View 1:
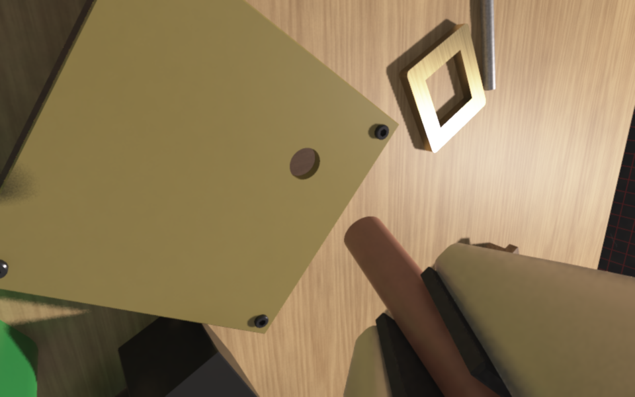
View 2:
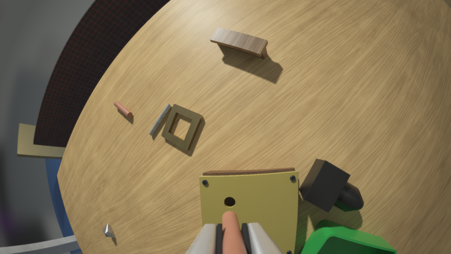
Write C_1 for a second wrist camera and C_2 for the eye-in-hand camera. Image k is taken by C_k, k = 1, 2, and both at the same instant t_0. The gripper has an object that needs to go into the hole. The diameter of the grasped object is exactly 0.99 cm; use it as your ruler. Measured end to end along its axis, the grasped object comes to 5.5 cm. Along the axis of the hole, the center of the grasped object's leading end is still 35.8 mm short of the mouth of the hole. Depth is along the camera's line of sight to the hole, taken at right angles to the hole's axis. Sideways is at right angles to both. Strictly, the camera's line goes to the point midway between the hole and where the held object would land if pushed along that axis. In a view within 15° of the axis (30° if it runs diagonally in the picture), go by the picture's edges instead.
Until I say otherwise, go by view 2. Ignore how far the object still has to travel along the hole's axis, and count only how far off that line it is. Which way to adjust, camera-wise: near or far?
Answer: Far.
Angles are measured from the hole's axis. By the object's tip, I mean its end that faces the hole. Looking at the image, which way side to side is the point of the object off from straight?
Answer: Left
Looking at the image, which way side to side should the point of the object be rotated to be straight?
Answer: Right
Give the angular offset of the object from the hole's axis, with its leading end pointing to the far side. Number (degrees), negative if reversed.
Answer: 4
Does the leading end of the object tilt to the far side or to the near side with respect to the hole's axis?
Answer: far side
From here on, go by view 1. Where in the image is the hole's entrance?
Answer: [305, 164]
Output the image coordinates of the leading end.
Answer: [363, 233]
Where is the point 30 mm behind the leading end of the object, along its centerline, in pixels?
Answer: [444, 343]
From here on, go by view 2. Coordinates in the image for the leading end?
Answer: [229, 217]
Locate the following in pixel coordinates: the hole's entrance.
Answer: [229, 202]
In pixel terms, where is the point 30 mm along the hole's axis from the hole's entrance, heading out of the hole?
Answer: [224, 214]
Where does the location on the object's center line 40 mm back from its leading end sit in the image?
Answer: [234, 249]
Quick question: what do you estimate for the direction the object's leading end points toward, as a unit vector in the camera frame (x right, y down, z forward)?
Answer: [0.00, 0.14, 0.99]
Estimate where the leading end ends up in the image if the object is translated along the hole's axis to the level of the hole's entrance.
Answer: [234, 202]
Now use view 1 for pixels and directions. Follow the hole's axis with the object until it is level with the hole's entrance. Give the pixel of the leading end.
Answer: [297, 175]
